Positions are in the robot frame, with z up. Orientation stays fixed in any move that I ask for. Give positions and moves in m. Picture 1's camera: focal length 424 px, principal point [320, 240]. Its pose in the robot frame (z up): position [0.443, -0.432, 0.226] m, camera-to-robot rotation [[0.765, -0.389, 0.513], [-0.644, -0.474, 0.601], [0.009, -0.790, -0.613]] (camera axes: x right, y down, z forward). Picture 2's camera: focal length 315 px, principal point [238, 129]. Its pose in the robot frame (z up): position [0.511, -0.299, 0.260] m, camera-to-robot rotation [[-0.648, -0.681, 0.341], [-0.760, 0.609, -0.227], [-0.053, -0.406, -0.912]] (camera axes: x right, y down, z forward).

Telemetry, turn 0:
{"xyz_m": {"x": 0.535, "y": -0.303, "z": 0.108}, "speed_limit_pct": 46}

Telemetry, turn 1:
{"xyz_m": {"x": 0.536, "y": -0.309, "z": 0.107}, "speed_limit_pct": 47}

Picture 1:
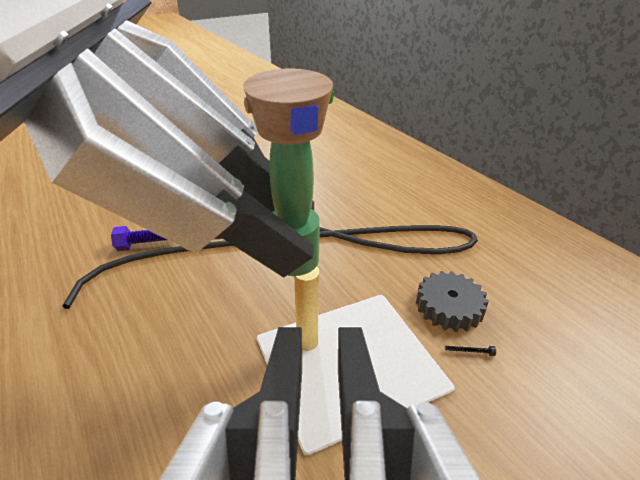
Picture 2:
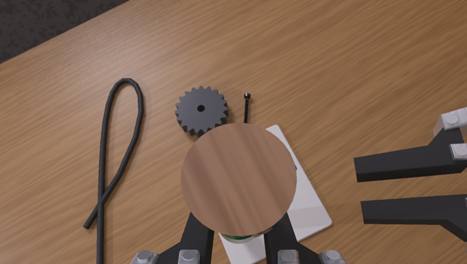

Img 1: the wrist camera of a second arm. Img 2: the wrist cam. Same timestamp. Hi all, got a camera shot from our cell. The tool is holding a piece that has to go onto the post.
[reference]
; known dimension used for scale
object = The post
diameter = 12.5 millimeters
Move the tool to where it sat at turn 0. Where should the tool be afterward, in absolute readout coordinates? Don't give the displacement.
{"x": 0.535, "y": -0.303, "z": 0.108}
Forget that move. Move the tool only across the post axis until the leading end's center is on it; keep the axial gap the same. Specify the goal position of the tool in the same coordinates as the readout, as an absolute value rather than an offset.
{"x": 0.541, "y": -0.311, "z": 0.107}
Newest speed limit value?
47%
